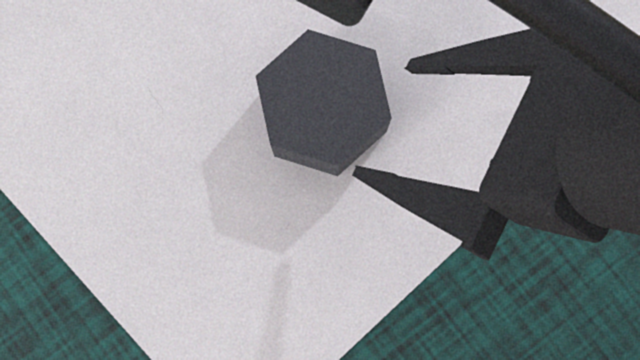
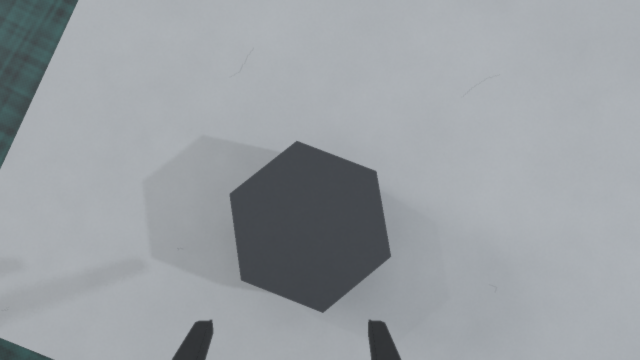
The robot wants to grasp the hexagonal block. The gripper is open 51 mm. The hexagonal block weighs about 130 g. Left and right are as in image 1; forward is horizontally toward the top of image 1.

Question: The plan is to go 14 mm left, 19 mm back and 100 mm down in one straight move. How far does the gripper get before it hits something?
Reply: About 45 mm
